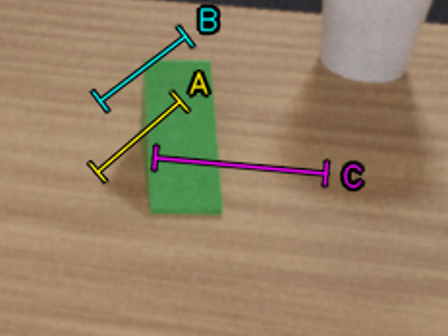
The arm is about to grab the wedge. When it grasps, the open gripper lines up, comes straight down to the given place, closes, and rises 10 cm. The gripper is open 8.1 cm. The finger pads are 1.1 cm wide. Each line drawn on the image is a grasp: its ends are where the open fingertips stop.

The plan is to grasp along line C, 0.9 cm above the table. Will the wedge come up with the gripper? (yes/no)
no
